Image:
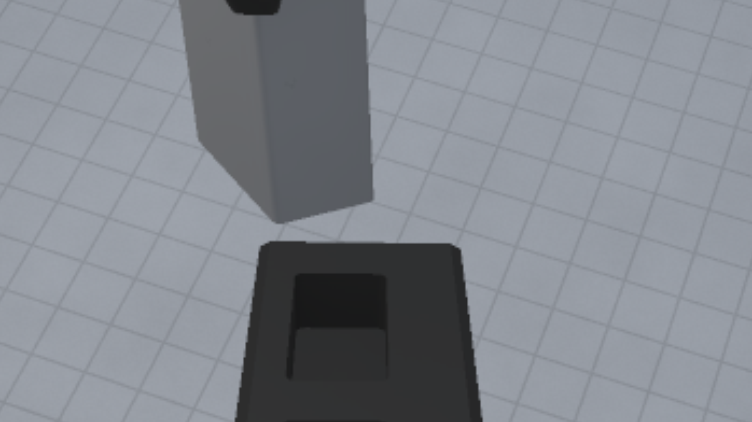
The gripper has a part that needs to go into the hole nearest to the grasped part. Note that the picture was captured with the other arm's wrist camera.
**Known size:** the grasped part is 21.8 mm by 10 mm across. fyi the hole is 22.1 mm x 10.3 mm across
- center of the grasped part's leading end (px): [281, 167]
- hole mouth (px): [339, 323]
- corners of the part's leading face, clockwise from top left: [195, 137], [286, 117], [376, 200], [275, 225]
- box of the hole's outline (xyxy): [285, 272, 389, 381]
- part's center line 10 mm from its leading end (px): [272, 63]
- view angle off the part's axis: 65.7°
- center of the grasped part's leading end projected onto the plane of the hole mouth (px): [287, 324]
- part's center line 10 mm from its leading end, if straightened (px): [278, 63]
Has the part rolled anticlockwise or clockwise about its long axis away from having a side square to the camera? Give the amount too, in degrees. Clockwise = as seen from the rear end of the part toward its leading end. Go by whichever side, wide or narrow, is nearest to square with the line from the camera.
anticlockwise, 19.9°
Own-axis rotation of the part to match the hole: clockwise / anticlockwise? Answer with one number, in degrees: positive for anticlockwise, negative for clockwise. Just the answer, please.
-25.1
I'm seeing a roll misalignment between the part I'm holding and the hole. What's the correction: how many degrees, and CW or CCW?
25.1° CW
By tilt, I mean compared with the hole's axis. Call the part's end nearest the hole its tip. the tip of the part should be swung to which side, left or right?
left
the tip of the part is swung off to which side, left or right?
right
